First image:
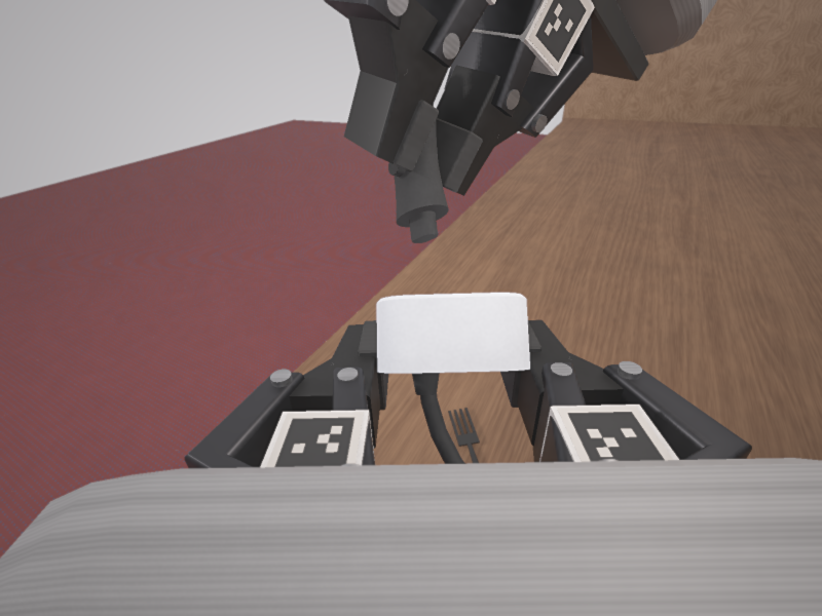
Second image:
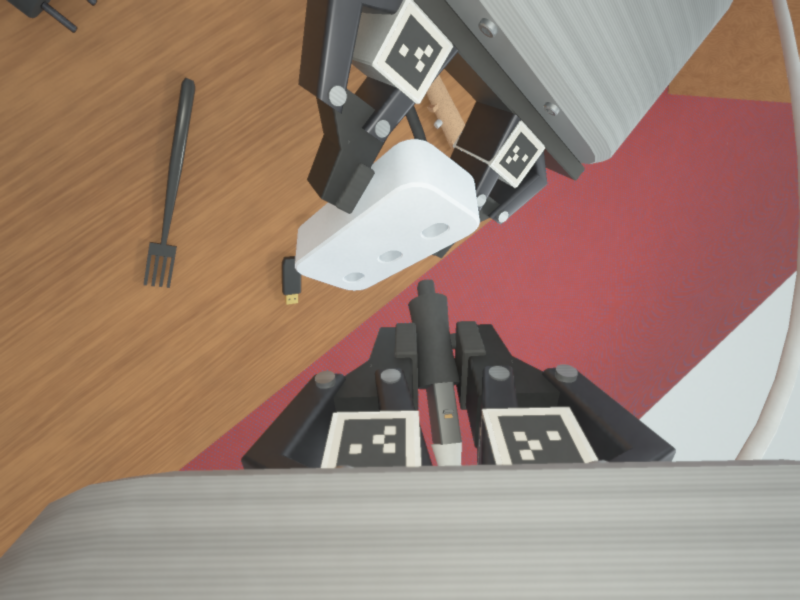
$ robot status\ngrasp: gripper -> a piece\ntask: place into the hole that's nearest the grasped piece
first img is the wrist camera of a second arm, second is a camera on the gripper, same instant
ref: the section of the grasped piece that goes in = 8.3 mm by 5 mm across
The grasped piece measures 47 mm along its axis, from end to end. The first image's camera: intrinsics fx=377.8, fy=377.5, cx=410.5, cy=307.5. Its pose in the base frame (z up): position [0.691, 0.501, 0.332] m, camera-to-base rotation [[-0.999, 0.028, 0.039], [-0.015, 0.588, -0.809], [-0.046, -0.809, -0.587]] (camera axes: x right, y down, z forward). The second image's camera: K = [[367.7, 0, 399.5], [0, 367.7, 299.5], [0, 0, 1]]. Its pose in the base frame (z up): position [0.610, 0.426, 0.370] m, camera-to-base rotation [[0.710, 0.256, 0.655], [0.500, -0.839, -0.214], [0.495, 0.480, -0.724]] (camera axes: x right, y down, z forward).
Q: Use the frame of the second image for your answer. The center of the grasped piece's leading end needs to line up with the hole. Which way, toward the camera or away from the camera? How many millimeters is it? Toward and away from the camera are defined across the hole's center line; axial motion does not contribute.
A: toward, 3 mm

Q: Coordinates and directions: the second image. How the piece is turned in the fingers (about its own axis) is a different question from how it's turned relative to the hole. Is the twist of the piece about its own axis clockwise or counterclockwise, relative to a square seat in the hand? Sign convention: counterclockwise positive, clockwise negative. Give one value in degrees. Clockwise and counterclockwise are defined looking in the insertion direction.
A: -6

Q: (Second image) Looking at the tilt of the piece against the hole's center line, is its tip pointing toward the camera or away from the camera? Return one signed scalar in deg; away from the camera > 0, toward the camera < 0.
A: -5

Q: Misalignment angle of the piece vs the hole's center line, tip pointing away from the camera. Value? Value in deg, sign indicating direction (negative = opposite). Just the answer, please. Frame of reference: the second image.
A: -5

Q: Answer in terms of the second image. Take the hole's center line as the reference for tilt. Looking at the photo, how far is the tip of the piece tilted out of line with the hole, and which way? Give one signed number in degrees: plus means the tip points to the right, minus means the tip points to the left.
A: -3°

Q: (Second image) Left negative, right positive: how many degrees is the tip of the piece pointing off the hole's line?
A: -3°

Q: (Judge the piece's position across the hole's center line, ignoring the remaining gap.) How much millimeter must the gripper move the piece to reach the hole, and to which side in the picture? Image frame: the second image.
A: 4 mm to the right

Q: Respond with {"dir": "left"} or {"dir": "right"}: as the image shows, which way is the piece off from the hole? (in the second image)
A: {"dir": "left"}

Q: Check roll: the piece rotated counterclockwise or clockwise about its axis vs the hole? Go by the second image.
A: counterclockwise

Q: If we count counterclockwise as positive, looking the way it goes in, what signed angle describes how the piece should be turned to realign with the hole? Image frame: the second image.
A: -40°
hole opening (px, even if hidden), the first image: (423, 302)
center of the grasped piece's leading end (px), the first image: (424, 239)
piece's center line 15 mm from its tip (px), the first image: (417, 185)
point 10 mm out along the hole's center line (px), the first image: (422, 262)
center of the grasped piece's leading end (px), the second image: (425, 284)
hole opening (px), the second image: (435, 231)
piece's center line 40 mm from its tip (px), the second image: (442, 415)
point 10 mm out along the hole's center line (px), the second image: (437, 258)
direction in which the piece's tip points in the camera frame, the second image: [-0.10, -0.94, 0.33]
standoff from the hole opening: 17 mm
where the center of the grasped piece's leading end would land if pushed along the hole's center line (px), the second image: (422, 237)
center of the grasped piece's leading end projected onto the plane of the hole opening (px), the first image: (426, 304)
